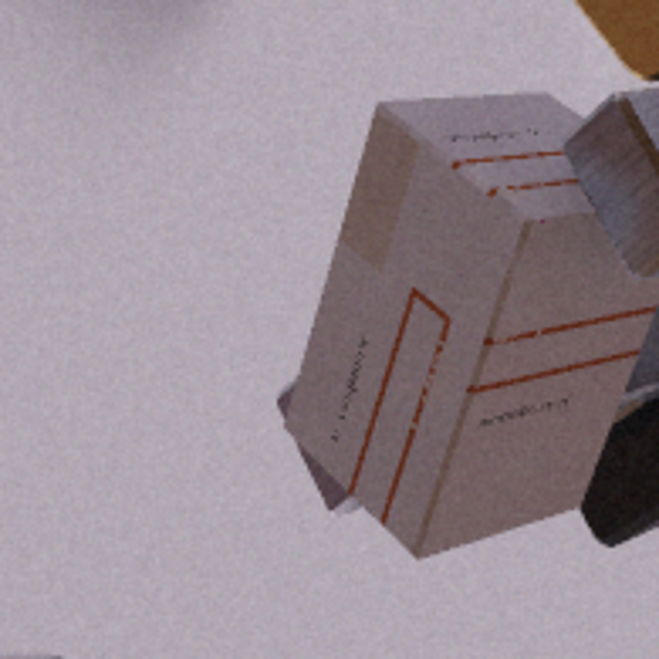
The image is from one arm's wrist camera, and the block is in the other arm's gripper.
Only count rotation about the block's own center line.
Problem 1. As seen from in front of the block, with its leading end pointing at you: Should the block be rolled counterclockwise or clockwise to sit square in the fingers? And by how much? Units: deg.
30° clockwise
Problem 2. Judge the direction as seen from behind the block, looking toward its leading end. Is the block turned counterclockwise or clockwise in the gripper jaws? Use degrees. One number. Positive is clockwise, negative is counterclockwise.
30
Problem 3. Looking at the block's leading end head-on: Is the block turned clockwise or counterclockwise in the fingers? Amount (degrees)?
30° counterclockwise
